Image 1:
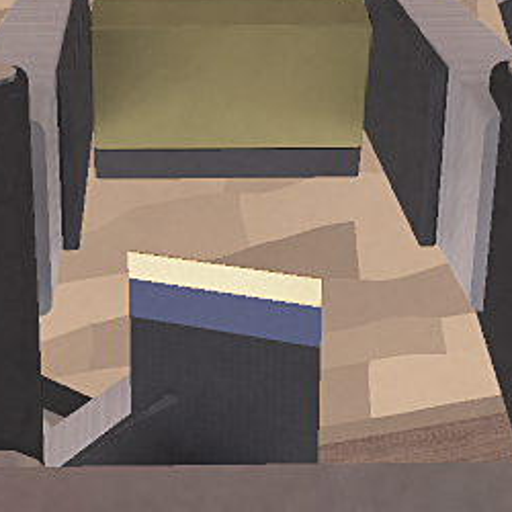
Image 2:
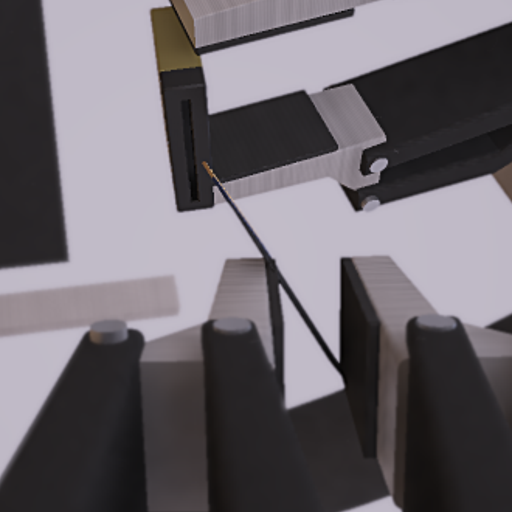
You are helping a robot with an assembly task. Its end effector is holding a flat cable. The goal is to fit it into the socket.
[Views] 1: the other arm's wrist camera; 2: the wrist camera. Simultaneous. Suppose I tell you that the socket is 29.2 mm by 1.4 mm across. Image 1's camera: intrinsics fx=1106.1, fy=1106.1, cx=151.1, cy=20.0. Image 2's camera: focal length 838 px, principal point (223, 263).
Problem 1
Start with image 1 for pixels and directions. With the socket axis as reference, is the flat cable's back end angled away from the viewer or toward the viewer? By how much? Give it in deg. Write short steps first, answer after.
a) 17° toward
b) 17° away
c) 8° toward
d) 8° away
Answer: Leading end at (222, 264)
20 mm back along its center line: (222, 394)
If it were straight, that would be at (219, 368)
The difference has a component of 30.9 px toward the viewer
At about 5.19 px/mm, that's 30.9 / 5.19 = 6.0 mm
Its back end leans asin(6.0 / 20) = 17° that way, so its leading end points away from the viewer
Answer: a
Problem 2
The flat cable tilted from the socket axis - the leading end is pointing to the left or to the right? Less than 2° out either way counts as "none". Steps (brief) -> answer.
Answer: Leading end at (222, 264)
20 mm back along its center line: (222, 394)
If it were straight, that would be at (219, 368)
The difference has a component of 3.1 px to the right
At about 6.83 px/mm, that's 3.1 / 6.83 = 0.5 mm
Its back end leans asin(0.5 / 20) = 1° that way, so its leading end points to the left
Answer: none
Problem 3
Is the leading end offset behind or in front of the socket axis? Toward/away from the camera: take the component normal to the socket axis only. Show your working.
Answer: Image 1: leading end at (222, 264), socket at (225, 162)
Image 2: leading end at (230, 199), socket at (190, 154)
Let g be the gap along the axis, d the offset away from image 1's camera, and s the offset to the right in image 1
s ≈ 0.0 mm
In image 1 it looks 14.3 mm out along the axis: 0.81 g - 0.58 d = 14.3
In image 2 it looks 6.1 mm across the axis (right is positive): -1.0 d + 0.02 s = 6.1
Solving: g = 13.3 mm, d = -6.1 mm
Answer: in front
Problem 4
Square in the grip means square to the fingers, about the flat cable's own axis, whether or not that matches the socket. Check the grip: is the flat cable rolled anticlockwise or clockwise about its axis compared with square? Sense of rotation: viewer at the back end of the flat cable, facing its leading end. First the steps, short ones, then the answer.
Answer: Across its leading end, its midline runs from (133, 251) to (317, 278)
Square in the fingers, that would run from (126, 265) to (318, 263)
So it's rolled about 21° anticlockwise
Answer: anticlockwise
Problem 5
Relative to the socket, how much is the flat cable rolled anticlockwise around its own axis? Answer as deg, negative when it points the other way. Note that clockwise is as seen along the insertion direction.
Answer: 21
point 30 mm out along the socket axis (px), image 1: (220, 322)
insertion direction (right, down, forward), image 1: [-0.01, -0.88, -0.48]
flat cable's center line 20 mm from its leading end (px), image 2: (280, 276)
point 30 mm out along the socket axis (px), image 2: (211, 277)
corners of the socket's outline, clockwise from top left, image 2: (181, 101), (189, 100), (198, 201), (191, 202)
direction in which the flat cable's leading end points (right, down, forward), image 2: [-0.43, -0.73, 0.53]
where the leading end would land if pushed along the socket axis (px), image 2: (220, 149)
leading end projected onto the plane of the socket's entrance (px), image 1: (224, 188)
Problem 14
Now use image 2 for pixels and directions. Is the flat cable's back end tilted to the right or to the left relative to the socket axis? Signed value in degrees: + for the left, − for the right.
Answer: -17
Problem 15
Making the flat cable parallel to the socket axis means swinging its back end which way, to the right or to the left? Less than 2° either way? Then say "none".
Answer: left
